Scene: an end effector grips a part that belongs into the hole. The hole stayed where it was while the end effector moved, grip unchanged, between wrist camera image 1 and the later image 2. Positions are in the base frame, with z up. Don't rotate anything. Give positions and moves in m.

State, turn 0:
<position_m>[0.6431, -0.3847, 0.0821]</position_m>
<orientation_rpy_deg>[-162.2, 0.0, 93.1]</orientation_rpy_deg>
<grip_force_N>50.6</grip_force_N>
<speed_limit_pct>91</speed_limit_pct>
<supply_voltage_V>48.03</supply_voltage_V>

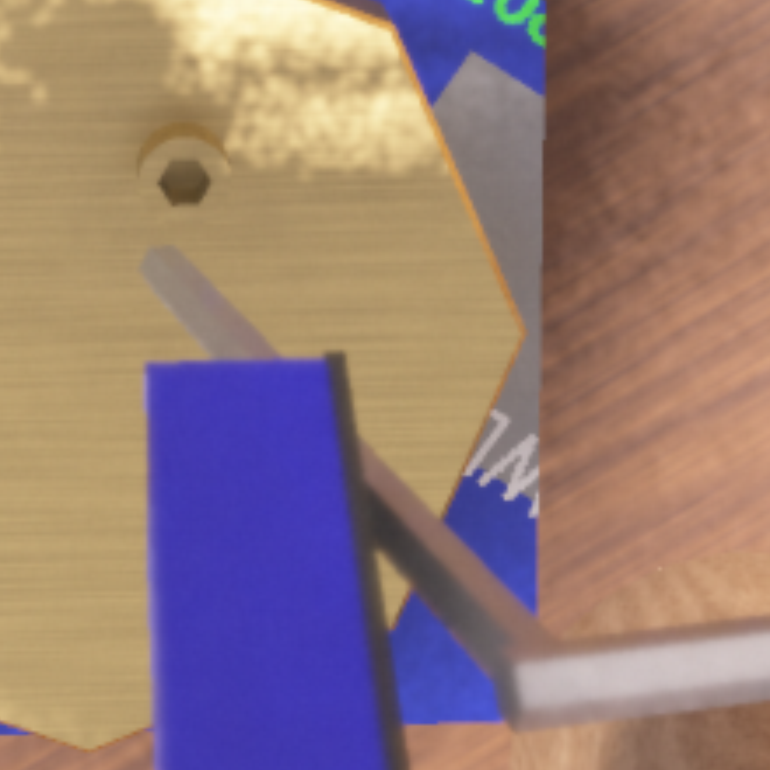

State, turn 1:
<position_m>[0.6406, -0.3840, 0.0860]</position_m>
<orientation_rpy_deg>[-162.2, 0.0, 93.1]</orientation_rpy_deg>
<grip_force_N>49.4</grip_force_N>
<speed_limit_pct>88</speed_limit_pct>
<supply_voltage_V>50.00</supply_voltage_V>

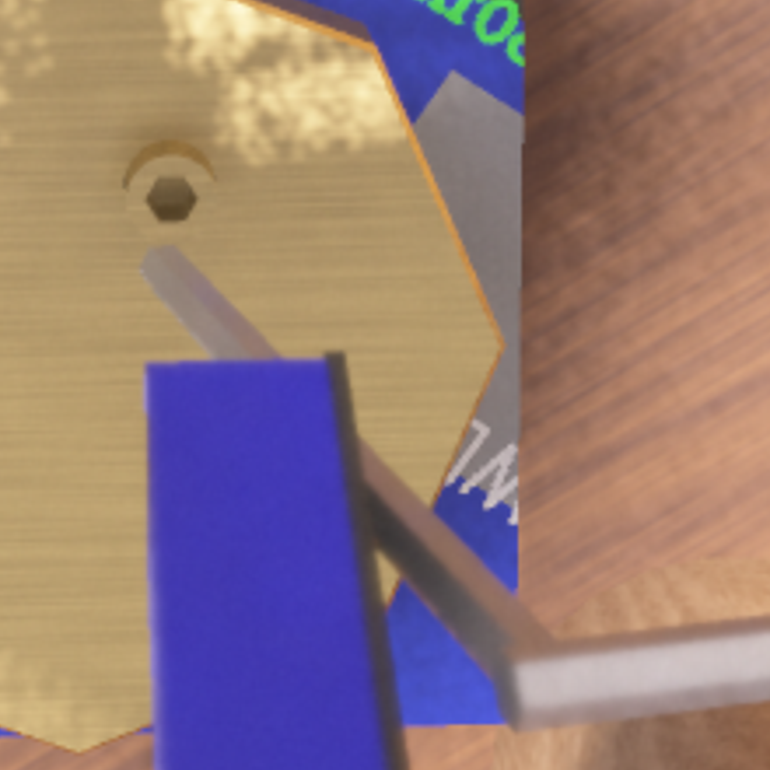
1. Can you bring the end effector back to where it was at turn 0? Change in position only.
[0.0025, -0.0007, -0.0039]
